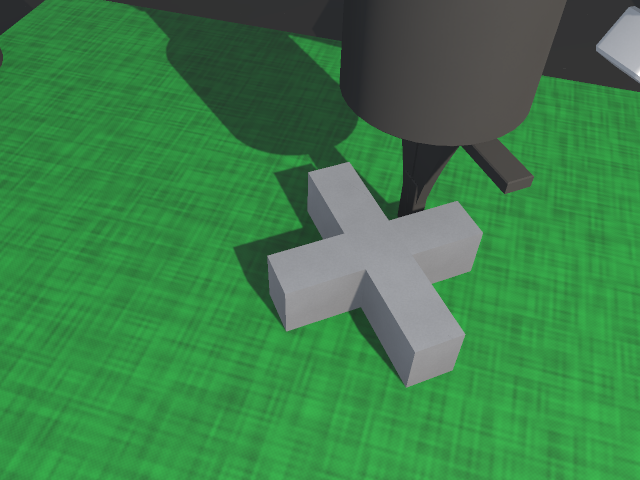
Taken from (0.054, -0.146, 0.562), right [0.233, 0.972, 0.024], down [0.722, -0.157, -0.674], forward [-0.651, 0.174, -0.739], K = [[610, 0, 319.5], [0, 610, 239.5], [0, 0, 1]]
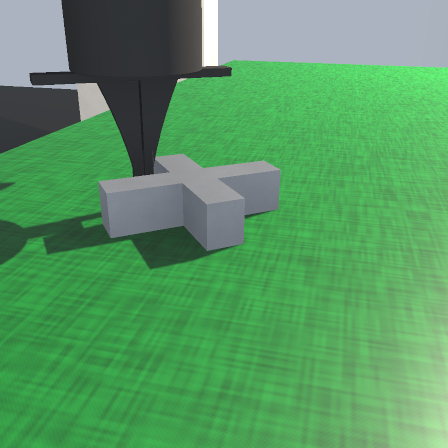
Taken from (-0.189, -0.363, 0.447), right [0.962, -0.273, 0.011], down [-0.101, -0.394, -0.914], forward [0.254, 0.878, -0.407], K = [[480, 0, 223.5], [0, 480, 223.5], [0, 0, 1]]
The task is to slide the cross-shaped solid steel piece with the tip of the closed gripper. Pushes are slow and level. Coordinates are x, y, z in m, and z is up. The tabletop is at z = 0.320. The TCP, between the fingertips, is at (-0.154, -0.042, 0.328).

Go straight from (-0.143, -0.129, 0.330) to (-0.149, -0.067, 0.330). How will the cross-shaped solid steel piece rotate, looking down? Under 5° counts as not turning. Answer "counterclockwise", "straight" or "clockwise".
clockwise
